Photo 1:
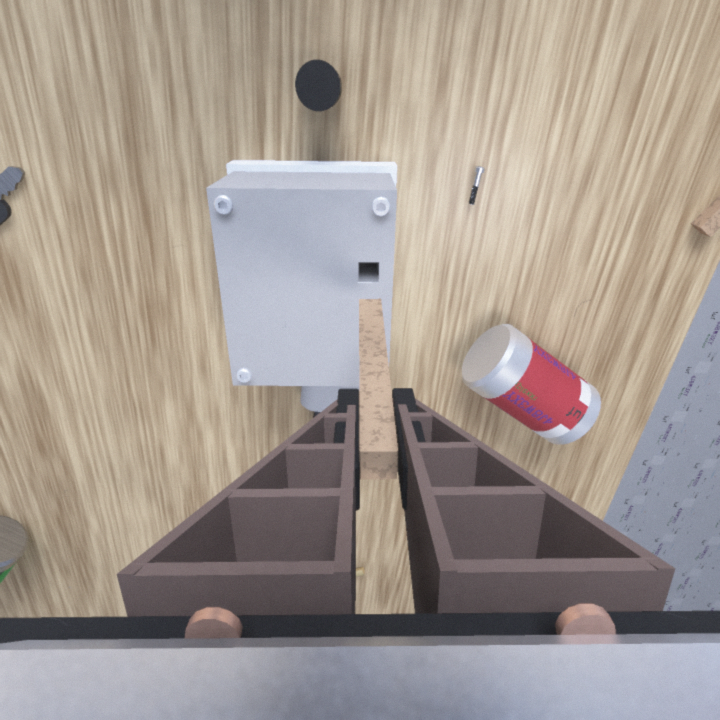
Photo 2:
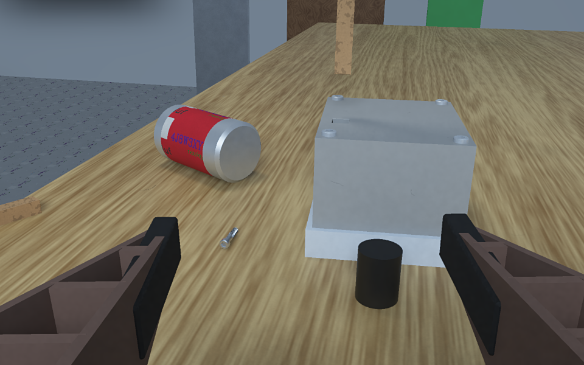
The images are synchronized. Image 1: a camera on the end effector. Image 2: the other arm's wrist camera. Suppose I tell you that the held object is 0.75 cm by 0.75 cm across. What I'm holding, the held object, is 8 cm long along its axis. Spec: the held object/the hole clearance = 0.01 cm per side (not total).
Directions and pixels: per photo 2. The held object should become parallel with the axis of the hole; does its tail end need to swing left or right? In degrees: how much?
0°
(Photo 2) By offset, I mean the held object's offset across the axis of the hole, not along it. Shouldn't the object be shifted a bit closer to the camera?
Yes
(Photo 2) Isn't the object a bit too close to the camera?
No
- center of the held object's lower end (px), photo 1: [370, 308]
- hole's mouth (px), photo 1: [368, 272]
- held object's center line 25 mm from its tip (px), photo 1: [371, 341]
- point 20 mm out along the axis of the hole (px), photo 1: [369, 291]
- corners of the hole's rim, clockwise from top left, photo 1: [358, 262], [379, 262], [378, 282], [358, 282]
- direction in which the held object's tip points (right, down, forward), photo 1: [0.00, -0.48, 0.88]
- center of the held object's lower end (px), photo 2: [342, 73]
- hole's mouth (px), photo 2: [340, 120]
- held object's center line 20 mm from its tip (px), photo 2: [344, 28]
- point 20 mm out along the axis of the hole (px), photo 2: [342, 78]
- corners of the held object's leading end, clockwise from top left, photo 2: [334, 71], [350, 71], [350, 74], [334, 74]
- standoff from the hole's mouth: 21.3 mm
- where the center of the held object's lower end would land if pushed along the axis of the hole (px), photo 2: [340, 117]
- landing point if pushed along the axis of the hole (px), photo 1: [368, 287]
